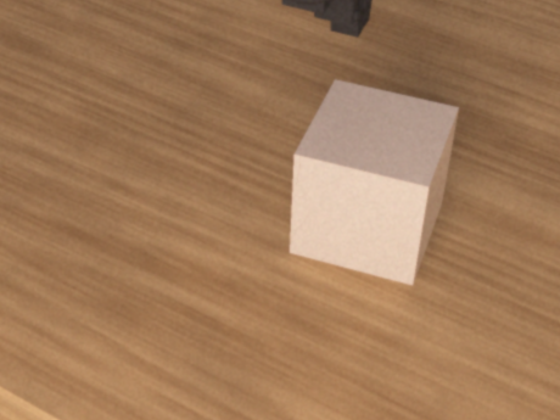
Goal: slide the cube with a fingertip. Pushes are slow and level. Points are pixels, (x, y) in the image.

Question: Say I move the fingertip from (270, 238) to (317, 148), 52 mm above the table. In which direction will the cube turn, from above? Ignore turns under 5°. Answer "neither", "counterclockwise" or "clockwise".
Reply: clockwise

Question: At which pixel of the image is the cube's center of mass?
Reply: (373, 180)

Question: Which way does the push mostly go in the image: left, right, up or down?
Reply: up
